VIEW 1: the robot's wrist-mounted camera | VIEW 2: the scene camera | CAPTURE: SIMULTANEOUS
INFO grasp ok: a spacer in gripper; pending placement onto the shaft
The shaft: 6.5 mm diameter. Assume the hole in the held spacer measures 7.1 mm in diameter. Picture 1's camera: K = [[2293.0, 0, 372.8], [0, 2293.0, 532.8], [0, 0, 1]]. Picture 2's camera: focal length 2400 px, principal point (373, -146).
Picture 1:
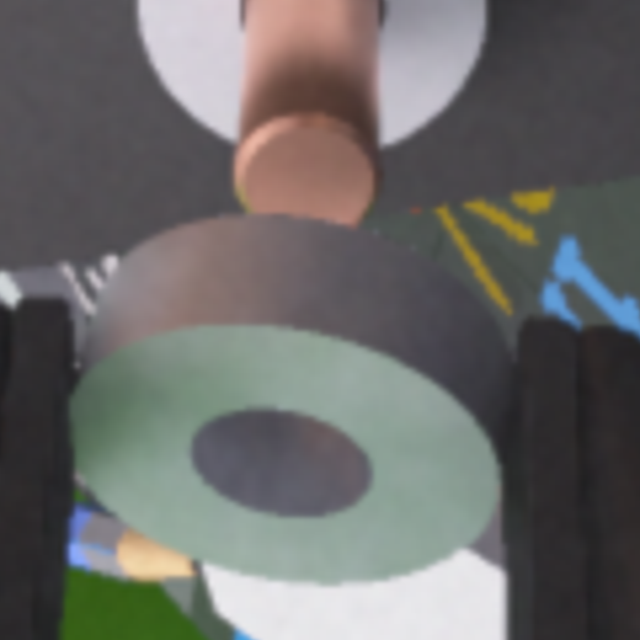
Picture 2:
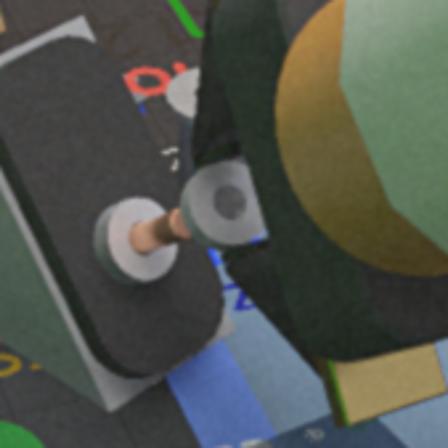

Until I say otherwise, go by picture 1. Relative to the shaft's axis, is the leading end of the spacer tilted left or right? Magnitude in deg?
right, 7.6°
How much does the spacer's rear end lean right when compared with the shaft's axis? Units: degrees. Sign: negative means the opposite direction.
-7.6
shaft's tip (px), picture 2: (185, 223)
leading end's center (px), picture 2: (220, 210)
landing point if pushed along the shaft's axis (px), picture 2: (184, 223)
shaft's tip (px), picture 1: (308, 183)
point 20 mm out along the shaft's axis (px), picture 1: (301, 483)
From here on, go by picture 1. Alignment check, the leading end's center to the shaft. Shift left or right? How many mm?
0.0 mm
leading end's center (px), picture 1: (303, 352)
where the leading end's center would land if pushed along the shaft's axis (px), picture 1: (307, 183)
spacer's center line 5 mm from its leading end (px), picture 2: (229, 203)
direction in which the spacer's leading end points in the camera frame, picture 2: [-0.39, 0.40, 0.83]
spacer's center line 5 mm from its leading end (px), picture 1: (283, 454)
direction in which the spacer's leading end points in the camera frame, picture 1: [0.14, -0.82, 0.55]
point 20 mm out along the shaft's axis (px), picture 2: (244, 201)
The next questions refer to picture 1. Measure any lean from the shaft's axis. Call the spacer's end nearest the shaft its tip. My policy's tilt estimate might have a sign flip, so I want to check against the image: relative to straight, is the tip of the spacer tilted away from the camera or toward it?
The tip is tilted toward the camera.
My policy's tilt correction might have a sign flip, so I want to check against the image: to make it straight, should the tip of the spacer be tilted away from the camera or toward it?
The tip should be tilted away from the camera.
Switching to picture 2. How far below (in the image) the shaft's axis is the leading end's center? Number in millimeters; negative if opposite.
0.0
